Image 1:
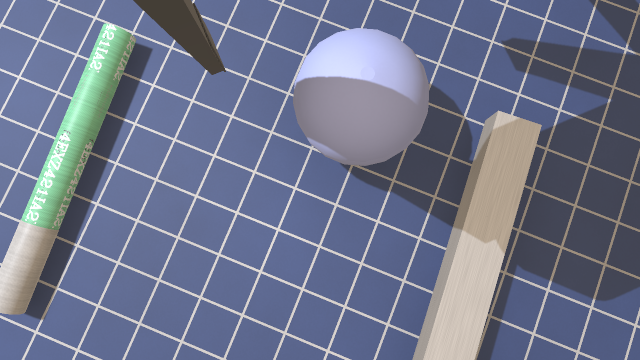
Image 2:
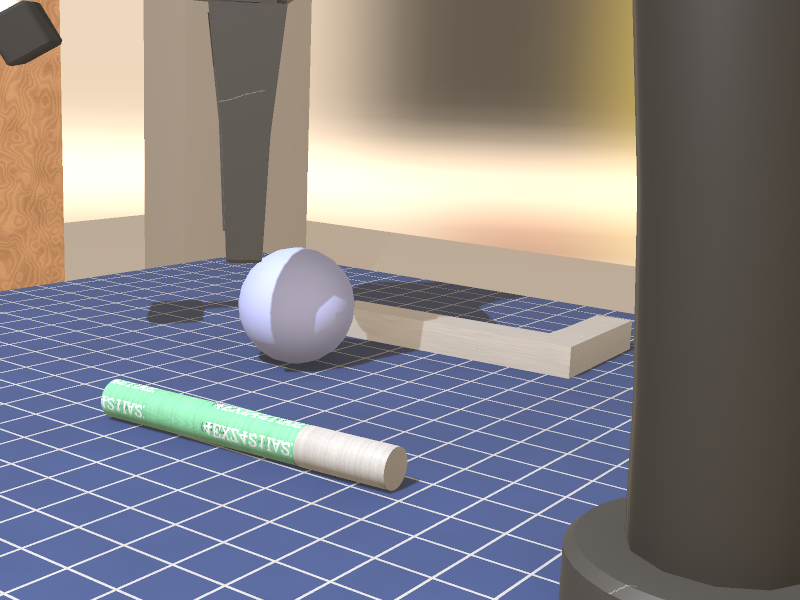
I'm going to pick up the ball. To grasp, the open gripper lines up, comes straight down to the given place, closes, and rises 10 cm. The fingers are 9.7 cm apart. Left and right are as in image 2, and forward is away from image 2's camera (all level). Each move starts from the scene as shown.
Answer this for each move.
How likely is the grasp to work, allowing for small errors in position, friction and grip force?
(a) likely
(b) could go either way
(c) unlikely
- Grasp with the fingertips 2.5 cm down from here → c
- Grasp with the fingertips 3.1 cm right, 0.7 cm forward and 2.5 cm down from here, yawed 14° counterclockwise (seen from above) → a
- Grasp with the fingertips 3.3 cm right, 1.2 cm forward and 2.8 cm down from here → a
